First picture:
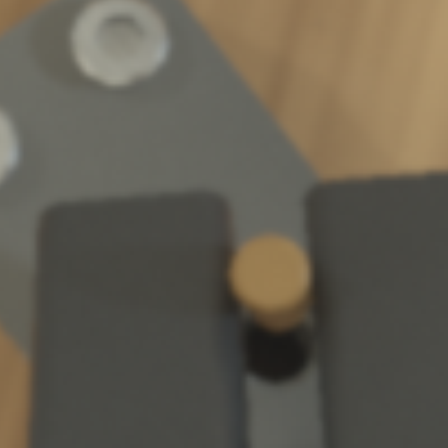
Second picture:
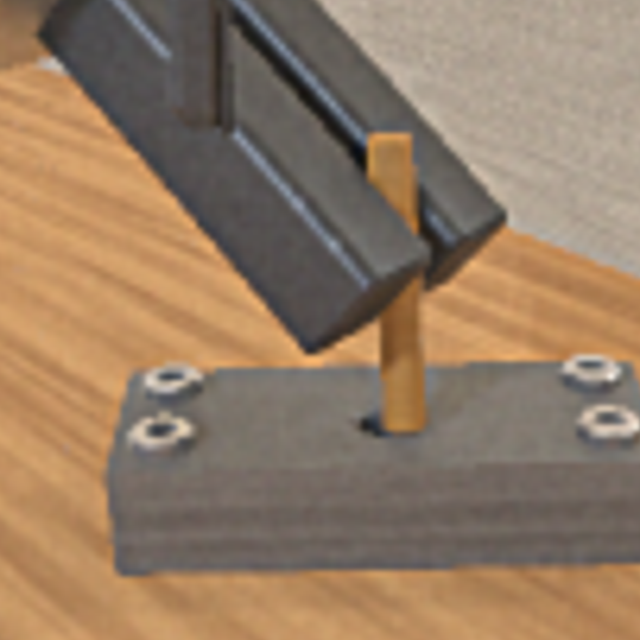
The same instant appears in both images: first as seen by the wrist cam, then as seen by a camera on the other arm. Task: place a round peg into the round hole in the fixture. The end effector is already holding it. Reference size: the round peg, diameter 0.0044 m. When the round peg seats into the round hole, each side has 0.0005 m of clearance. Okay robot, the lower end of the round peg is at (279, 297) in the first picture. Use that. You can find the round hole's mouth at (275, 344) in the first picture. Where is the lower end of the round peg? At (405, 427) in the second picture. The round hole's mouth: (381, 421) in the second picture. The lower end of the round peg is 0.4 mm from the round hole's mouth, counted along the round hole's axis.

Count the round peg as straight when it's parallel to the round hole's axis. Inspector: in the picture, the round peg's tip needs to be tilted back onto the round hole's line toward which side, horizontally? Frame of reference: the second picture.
Left

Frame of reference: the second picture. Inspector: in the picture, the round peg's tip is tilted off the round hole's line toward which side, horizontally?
Right
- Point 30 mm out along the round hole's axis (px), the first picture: (298, 283)
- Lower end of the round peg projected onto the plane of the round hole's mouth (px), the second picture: (405, 430)
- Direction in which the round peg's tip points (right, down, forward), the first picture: [-0.05, 0.09, 0.99]

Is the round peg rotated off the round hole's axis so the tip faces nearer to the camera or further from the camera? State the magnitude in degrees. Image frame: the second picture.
6 degrees nearer

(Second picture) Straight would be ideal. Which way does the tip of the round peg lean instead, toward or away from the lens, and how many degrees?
Toward the lens, 6°
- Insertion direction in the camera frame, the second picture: [0.06, 0.84, 0.53]
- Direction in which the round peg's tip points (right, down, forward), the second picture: [0.09, 0.89, 0.44]
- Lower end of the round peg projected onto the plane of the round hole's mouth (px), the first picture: (278, 297)

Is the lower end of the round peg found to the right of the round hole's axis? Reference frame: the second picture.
Yes

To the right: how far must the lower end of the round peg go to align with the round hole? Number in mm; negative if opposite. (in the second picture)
-2.5
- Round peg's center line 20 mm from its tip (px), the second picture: (395, 241)
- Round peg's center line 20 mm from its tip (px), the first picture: (273, 283)

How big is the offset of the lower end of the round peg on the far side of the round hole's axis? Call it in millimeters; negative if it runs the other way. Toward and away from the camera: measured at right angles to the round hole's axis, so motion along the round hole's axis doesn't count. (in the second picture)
-2.1

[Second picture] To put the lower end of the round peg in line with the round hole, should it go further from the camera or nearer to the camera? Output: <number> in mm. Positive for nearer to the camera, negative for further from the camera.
-2.1
